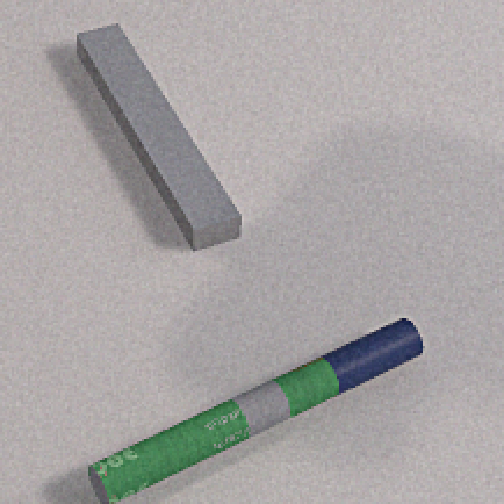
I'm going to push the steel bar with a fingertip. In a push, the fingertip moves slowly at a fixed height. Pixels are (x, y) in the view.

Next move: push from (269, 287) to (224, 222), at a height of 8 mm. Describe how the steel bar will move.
It slides along with almost no turn.
